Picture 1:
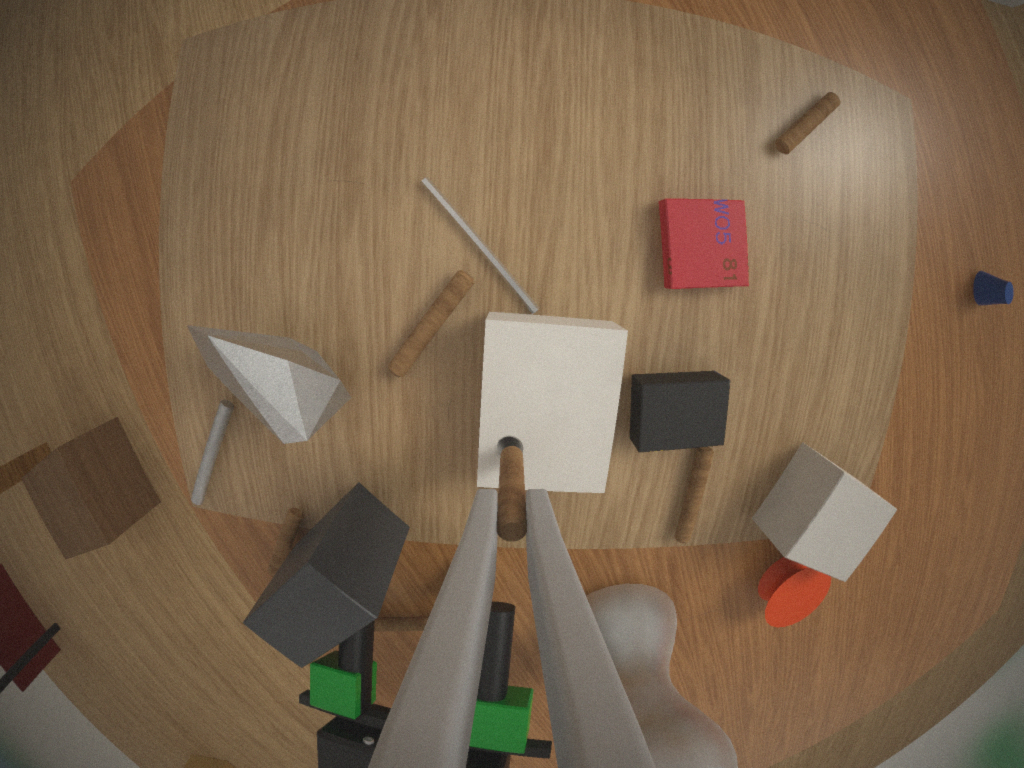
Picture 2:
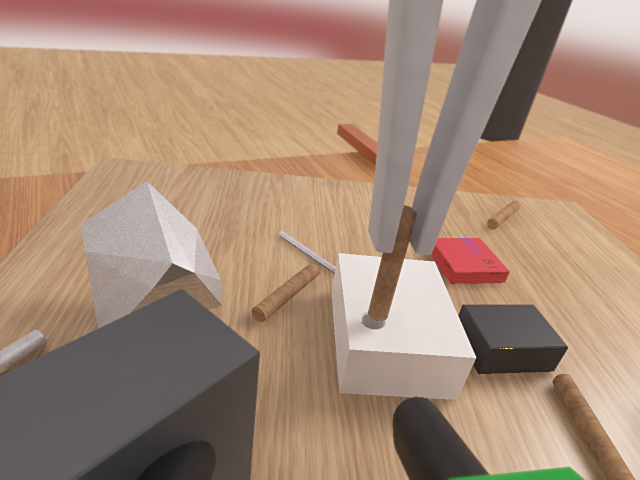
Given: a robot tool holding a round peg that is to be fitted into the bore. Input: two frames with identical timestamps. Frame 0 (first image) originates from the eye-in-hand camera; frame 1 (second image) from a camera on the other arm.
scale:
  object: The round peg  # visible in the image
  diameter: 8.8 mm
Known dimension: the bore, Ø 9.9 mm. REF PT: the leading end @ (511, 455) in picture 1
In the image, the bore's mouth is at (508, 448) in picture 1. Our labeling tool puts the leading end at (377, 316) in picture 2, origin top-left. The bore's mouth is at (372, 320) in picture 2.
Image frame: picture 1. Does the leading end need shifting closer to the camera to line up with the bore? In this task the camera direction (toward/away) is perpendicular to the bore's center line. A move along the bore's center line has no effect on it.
Yes
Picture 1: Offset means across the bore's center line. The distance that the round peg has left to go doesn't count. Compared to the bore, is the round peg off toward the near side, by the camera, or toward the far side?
Toward the far side, 1.1 mm.
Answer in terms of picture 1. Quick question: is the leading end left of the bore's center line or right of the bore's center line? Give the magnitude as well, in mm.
Right, 1.2 mm
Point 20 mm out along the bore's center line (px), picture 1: (508, 471)
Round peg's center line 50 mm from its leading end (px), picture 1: (511, 525)
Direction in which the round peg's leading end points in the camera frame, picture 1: [0.00, -0.25, 0.97]
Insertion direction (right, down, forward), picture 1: [0.00, -0.25, 0.97]
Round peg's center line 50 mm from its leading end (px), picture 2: (403, 216)
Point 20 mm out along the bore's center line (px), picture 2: (382, 284)
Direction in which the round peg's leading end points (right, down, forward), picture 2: [-0.13, 0.84, 0.53]
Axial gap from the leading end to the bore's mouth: 3.5 mm
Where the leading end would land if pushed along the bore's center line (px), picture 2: (375, 322)
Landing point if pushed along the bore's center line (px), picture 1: (511, 451)
